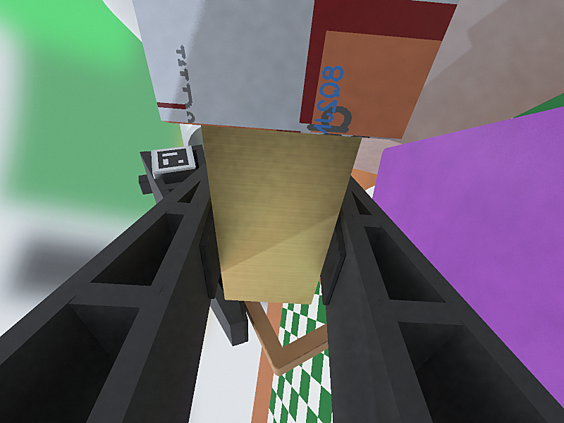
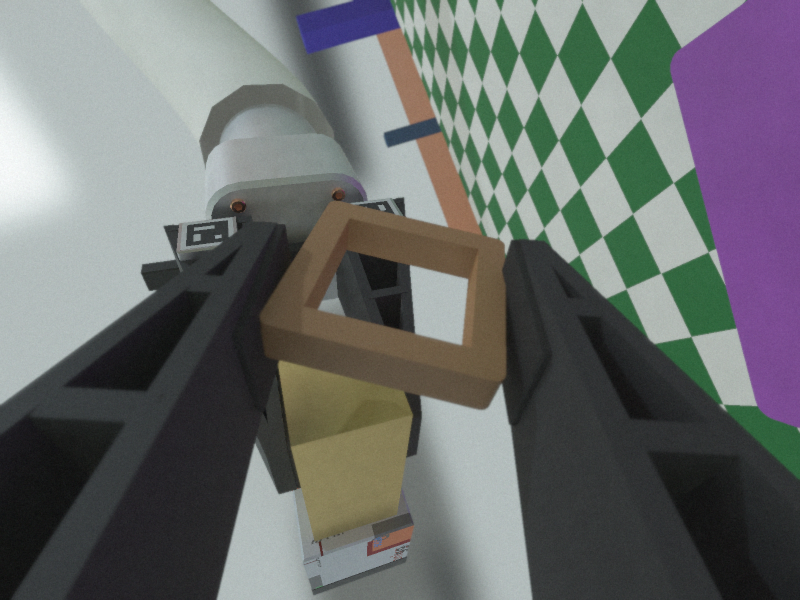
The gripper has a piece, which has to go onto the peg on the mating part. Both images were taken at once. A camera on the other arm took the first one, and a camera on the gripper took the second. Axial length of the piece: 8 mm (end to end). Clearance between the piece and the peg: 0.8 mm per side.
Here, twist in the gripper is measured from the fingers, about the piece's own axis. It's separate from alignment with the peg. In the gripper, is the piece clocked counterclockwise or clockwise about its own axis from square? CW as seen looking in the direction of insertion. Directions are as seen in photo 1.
Clockwise

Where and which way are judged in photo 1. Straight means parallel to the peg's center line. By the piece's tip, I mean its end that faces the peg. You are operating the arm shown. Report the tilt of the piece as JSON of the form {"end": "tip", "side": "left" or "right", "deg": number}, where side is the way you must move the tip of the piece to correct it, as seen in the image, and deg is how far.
{"end": "tip", "side": "right", "deg": 6}

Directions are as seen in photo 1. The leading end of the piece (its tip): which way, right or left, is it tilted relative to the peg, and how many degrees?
Left, 6°
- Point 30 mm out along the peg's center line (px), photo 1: x=266, y=310

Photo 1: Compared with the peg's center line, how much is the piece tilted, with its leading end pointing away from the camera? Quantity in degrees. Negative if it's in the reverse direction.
-1

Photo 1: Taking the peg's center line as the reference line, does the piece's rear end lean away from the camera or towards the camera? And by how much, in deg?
1° away

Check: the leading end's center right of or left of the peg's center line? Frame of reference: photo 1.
Right

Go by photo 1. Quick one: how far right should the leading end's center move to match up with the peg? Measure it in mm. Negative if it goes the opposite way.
-10.4
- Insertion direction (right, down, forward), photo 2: [-0.06, 0.71, 0.70]
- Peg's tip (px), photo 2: x=340, y=380
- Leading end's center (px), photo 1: x=297, y=297

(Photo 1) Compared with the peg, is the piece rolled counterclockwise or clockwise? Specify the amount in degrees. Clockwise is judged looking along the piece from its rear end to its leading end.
29° clockwise
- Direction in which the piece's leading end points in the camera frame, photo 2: [-0.16, 0.72, 0.68]
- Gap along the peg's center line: 20.4 mm
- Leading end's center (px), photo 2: x=395, y=306
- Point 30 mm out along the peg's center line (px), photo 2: x=333, y=271
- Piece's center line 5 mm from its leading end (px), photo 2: x=399, y=285
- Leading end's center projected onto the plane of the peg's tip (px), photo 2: x=390, y=372

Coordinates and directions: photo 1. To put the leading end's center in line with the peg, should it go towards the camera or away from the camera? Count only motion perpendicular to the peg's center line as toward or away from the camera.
Towards

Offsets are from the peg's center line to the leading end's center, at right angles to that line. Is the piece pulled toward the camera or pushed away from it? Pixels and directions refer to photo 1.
pushed
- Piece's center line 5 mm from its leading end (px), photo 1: x=297, y=303
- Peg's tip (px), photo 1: x=270, y=265
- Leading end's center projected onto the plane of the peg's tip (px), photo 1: x=305, y=264

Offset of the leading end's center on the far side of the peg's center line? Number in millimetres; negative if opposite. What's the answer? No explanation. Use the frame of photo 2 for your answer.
1.8
